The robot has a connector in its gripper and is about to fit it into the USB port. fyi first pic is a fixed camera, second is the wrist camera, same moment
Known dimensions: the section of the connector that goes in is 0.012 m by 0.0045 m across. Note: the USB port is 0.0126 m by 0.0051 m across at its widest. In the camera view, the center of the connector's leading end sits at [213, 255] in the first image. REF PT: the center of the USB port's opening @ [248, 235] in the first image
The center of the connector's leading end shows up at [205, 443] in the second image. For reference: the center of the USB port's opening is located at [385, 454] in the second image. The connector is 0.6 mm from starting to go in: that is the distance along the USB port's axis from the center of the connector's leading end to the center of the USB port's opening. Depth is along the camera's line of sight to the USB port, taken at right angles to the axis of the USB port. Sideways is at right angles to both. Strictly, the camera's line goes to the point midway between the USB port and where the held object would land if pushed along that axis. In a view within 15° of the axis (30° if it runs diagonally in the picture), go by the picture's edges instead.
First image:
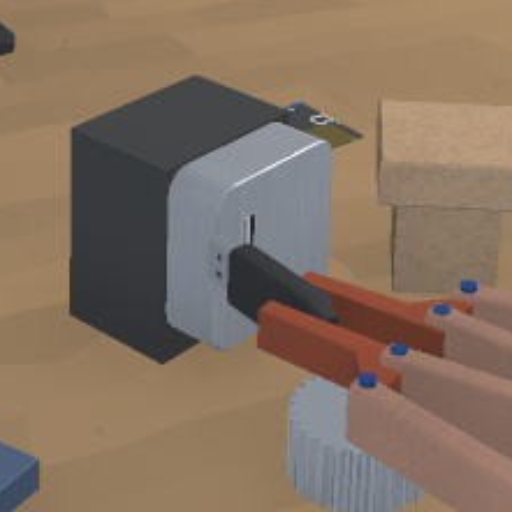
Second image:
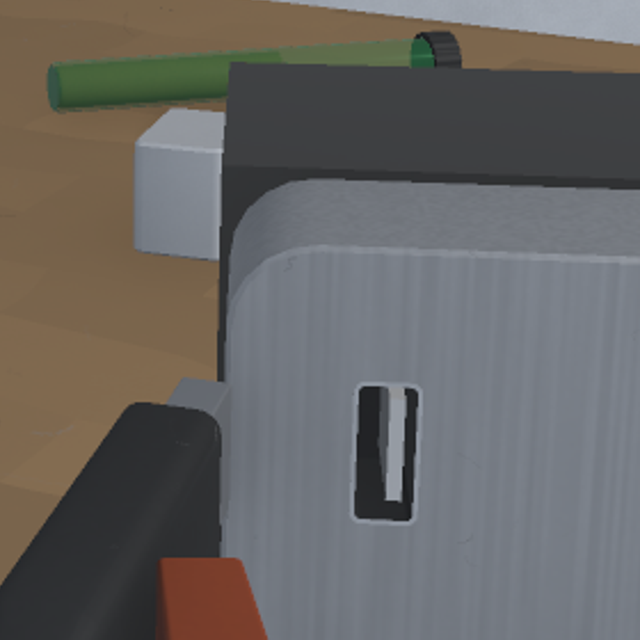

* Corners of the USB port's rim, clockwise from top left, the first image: [243, 219], [254, 213], [253, 251], [242, 258]
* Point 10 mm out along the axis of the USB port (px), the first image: [274, 247]
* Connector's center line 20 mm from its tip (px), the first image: [256, 285]
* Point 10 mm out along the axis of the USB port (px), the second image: [393, 508]
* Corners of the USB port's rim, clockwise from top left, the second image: [359, 385], [418, 388], [412, 521], [353, 518]
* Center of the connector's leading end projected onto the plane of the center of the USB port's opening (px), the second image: [206, 440]
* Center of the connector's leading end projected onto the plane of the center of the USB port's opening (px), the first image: [212, 254]

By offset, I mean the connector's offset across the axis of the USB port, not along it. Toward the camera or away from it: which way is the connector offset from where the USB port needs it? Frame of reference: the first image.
Toward

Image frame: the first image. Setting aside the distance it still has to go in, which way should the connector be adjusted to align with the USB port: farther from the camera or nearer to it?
Farther

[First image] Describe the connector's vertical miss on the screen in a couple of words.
Too far down

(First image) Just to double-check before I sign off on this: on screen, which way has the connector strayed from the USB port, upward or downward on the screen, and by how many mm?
Downward, 9.0 mm

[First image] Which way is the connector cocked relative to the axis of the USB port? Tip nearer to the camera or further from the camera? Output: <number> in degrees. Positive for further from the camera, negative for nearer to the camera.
10

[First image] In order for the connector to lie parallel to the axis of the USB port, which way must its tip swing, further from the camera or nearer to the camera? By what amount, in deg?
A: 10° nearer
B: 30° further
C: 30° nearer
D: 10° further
A

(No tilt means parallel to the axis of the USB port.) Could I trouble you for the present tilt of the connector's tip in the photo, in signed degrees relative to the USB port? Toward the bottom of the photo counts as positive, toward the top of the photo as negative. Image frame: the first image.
-7°

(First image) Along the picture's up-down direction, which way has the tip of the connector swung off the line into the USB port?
Upward

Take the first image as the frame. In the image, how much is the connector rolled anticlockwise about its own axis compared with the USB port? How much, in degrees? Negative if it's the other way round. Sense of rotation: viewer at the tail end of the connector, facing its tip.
0
